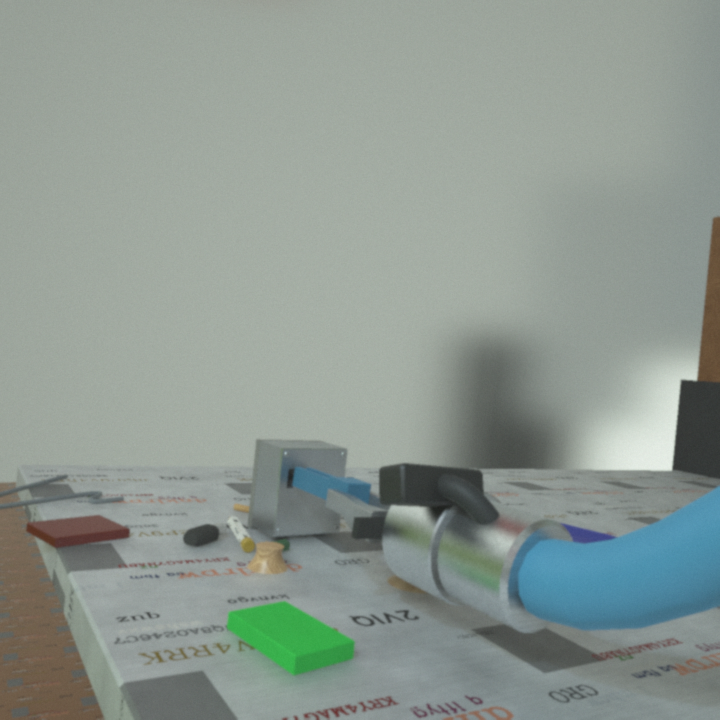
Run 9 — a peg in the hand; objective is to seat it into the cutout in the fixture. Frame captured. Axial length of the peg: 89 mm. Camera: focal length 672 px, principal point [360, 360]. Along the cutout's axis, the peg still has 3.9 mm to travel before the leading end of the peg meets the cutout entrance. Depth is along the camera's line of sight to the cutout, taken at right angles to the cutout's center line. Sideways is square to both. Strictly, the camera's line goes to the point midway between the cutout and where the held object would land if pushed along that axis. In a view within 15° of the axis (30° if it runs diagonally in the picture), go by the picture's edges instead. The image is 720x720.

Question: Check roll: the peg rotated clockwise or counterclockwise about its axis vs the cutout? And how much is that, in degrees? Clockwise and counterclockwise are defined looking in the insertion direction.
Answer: 3 degrees clockwise

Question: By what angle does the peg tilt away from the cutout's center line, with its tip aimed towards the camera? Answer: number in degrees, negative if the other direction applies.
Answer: 0

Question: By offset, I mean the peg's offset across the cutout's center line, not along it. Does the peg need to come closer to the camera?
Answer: Yes.

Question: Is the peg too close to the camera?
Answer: No.

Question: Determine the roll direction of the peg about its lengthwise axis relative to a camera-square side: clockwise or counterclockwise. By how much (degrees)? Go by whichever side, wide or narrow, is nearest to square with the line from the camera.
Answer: 16 degrees counterclockwise

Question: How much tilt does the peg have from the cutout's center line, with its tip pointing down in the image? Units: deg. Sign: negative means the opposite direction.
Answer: 0

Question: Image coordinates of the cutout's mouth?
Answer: [296, 478]

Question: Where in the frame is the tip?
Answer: [301, 476]

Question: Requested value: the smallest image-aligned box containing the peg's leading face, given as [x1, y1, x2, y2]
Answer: [293, 467, 310, 485]

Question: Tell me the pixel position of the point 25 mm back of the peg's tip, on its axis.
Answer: [316, 482]

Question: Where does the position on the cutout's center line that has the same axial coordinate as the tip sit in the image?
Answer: [298, 479]

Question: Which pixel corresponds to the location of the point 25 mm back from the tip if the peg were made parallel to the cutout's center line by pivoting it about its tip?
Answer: [316, 482]

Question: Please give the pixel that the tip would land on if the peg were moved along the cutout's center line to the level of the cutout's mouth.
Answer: [299, 475]
